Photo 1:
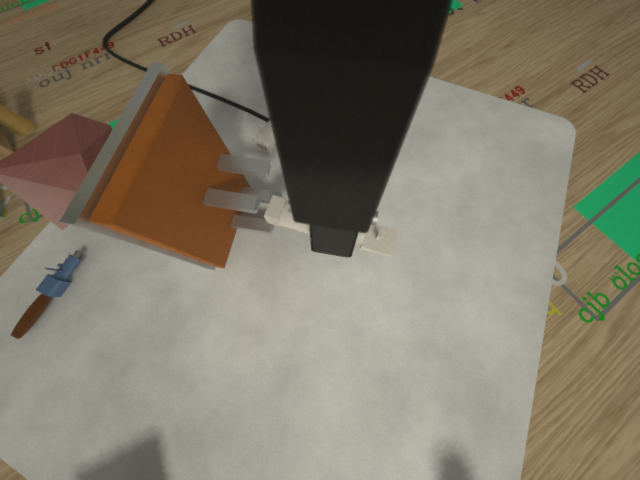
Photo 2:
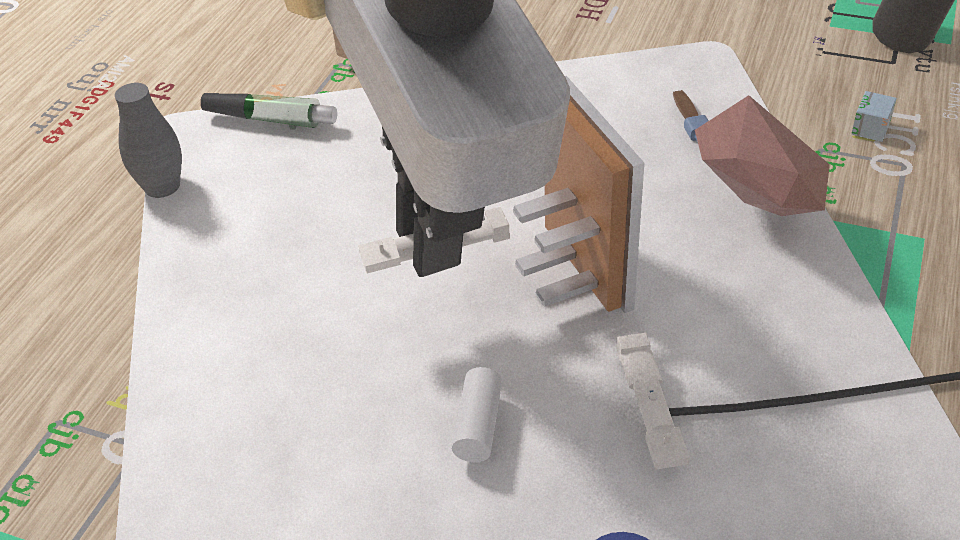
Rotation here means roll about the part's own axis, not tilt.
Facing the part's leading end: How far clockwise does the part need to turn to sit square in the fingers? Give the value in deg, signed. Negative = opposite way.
-11
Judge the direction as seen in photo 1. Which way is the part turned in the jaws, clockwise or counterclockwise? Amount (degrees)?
counterclockwise, 11 deg
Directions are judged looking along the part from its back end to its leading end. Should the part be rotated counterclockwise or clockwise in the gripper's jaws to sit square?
clockwise
